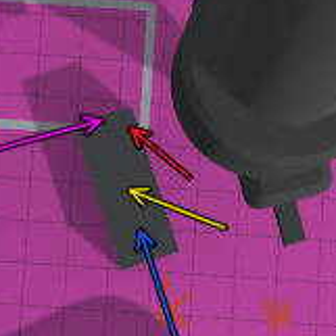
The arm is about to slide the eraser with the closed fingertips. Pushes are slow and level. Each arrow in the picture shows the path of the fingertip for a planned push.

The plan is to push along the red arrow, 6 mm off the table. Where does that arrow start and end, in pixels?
From [189, 176] to [131, 129]

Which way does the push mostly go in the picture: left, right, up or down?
left

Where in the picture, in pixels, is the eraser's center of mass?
[126, 188]

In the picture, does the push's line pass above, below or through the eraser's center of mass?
Above it

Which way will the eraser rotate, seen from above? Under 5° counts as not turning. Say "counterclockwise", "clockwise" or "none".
counterclockwise
